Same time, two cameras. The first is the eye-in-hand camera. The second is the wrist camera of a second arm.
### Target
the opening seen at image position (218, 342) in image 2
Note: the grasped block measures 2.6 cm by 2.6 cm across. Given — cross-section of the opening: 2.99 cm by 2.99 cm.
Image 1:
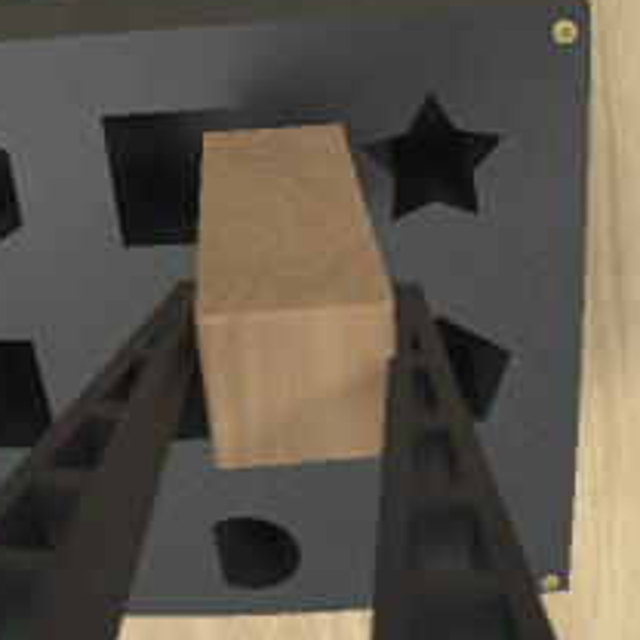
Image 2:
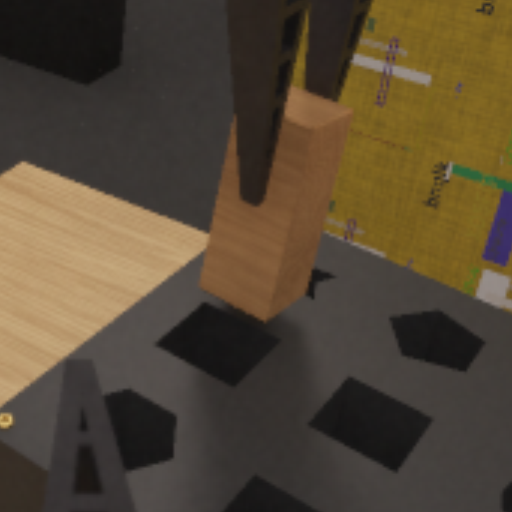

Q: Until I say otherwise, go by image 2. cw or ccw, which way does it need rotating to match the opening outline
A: ccw
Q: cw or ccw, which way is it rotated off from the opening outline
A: cw
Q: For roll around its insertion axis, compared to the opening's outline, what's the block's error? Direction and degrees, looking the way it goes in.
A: Clockwise 2°
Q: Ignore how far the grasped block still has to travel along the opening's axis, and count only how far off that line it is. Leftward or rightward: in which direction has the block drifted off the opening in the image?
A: Rightward
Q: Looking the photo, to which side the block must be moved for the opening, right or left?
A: Left
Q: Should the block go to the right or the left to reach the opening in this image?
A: The left
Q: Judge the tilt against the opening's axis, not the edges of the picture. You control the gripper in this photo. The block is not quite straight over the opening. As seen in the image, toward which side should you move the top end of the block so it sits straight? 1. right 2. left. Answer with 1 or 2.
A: 2
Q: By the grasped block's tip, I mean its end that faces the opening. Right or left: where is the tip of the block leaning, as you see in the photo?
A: left
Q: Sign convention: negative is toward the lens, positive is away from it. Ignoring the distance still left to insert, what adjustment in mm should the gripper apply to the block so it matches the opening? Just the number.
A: -18
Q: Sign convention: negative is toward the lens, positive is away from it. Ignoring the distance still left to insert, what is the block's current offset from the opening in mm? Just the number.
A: 18
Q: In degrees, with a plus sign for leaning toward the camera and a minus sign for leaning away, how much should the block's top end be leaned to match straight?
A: +5°
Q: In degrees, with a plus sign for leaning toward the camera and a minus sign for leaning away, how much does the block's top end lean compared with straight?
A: -5°
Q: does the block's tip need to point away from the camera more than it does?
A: yes
